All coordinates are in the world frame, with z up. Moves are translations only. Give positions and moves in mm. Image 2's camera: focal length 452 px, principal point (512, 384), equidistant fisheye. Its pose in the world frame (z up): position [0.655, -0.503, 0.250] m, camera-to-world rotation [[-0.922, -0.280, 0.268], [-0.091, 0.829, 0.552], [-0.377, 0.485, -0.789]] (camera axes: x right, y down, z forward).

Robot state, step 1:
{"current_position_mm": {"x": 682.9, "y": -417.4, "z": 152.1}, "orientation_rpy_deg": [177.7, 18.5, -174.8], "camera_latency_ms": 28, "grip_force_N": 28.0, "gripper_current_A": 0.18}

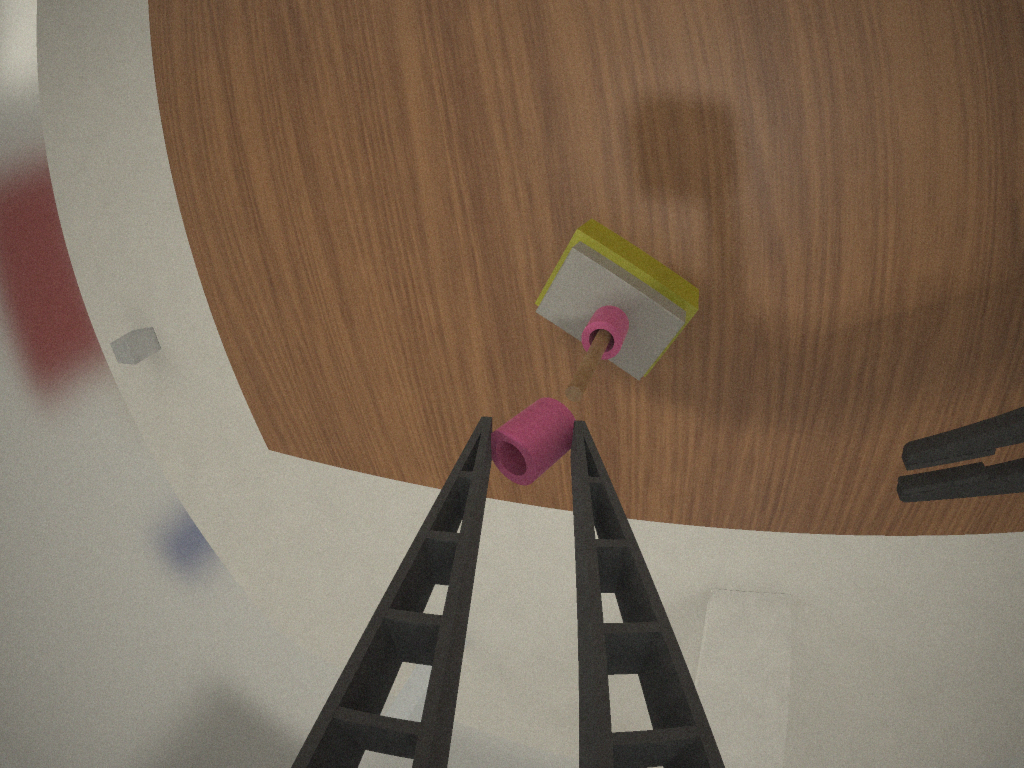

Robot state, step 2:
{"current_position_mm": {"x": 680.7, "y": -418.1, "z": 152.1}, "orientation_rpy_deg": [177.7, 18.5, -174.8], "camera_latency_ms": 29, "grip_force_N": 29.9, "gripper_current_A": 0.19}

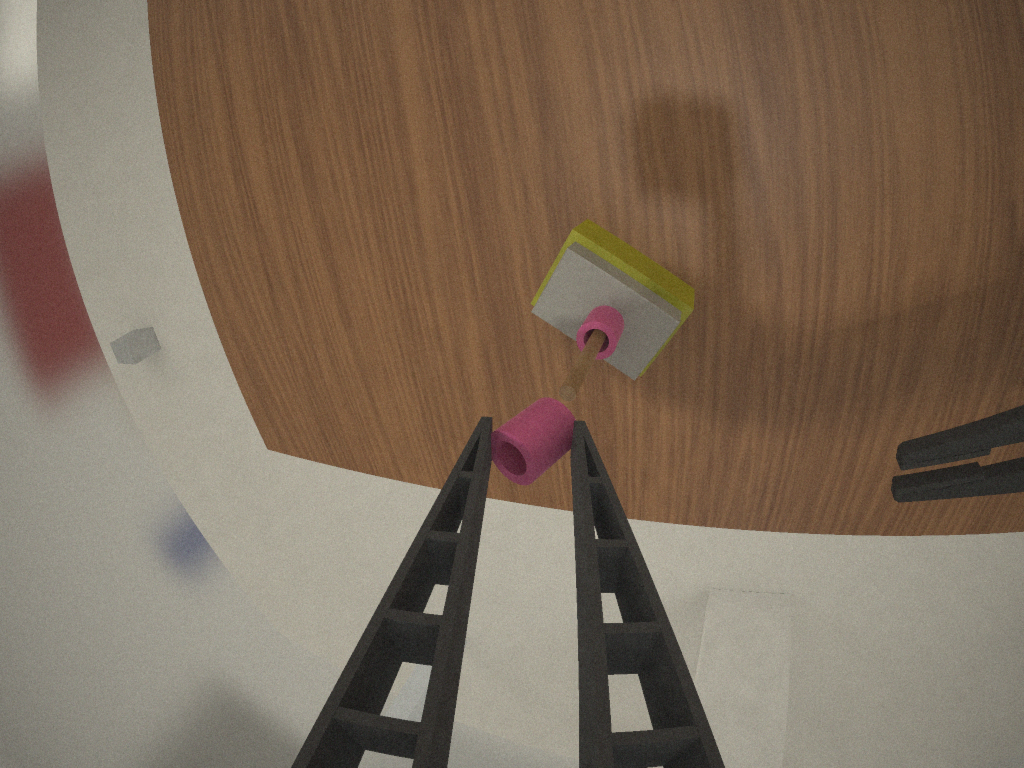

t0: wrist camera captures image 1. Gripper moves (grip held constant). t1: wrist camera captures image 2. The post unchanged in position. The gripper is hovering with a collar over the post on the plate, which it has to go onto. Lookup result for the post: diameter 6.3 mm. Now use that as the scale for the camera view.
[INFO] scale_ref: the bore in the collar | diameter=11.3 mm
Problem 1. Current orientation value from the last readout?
[177.7, 18.5, -174.8]
